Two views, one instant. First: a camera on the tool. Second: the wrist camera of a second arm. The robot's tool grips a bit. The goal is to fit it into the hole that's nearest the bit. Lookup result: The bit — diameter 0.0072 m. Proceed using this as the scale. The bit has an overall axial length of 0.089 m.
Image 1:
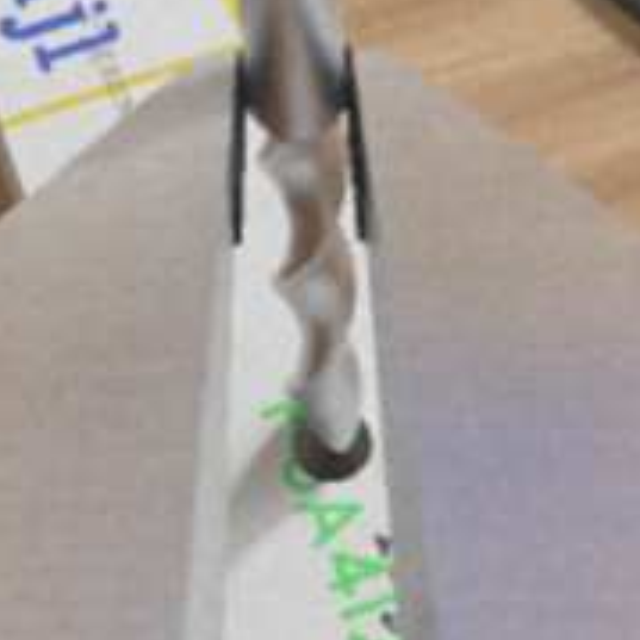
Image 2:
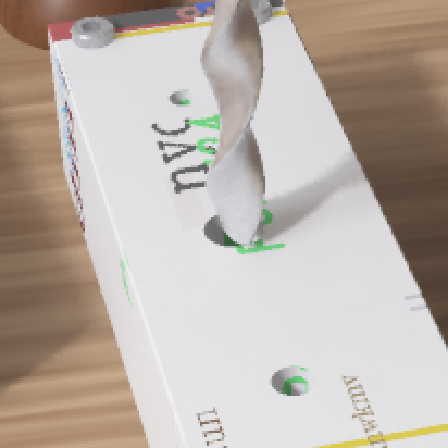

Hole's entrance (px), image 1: [331, 443]
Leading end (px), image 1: [325, 419]
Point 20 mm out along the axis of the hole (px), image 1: [332, 356]
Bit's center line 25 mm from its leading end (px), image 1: [312, 276]
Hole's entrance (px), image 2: [234, 228]
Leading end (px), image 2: [236, 226]
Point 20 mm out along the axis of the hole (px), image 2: [226, 86]
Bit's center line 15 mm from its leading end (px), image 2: [233, 128]
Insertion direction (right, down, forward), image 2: [0.00, 0.69, 0.72]
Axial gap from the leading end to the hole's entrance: 1.6 mm
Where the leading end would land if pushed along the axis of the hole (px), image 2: [236, 237]
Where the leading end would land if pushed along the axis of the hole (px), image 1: [325, 425]

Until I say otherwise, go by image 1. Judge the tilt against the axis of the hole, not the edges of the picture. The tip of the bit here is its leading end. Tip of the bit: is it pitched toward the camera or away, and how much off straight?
Toward, 6°

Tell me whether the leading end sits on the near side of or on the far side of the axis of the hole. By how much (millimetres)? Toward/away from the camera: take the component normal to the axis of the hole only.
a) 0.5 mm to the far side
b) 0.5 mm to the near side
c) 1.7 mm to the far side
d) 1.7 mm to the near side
c

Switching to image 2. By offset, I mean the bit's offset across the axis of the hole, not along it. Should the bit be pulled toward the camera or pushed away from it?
pushed

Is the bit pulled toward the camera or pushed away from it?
pulled
